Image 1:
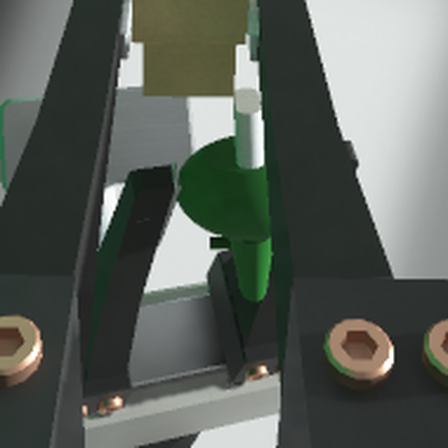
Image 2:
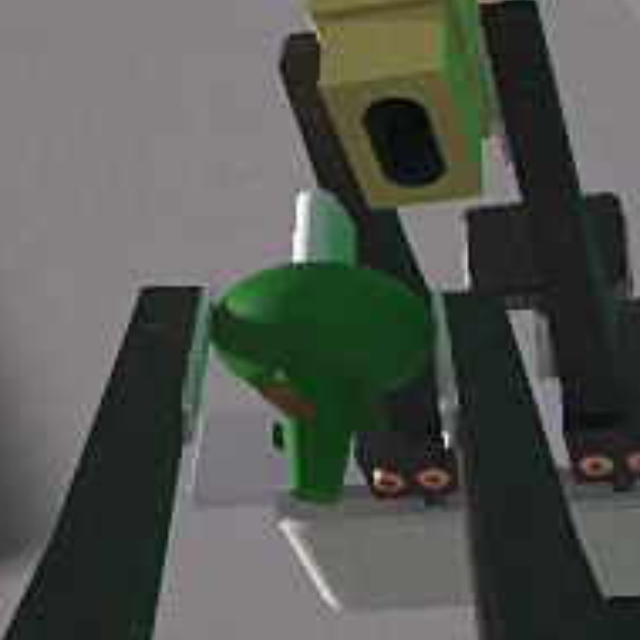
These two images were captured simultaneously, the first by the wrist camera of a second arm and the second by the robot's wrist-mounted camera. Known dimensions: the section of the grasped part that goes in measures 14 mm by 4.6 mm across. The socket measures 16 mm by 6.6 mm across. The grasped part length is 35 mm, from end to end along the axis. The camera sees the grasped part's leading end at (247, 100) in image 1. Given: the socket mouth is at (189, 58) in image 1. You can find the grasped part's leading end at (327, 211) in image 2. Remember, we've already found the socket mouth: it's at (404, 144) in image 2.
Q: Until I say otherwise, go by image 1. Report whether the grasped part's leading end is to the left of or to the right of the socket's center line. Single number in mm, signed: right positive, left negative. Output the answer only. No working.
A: 10.5
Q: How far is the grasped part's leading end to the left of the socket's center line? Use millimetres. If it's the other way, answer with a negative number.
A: -10.5
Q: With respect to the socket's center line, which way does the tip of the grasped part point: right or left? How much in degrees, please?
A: 3.9 deg left
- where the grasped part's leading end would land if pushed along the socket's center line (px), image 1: (248, 68)
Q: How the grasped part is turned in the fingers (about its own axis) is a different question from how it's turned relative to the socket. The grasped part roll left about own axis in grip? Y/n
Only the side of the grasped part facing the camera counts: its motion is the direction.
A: yes
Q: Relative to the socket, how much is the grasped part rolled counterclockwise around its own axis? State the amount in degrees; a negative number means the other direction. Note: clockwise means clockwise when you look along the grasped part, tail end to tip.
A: -0.4
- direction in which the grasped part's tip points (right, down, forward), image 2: [0.03, -0.93, 0.36]
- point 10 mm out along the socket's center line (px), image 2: (403, 209)
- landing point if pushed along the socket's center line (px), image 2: (330, 170)
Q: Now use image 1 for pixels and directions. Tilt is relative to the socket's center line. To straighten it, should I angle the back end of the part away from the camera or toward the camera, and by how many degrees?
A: Away from the camera, 13.7 degrees
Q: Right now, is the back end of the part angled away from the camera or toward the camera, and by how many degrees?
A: Toward the camera, 13.7 degrees
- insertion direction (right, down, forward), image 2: [0.03, -0.82, 0.58]
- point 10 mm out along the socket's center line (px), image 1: (188, 106)
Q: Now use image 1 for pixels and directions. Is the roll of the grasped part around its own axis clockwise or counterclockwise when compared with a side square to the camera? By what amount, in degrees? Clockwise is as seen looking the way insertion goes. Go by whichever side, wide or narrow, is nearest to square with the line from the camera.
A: 2.6 deg clockwise
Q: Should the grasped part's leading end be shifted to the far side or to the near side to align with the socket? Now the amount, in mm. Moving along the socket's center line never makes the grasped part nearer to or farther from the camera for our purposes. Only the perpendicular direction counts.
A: 2.6 mm to the far side
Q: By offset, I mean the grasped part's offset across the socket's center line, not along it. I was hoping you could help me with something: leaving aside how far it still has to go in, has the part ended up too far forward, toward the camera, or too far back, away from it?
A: forward
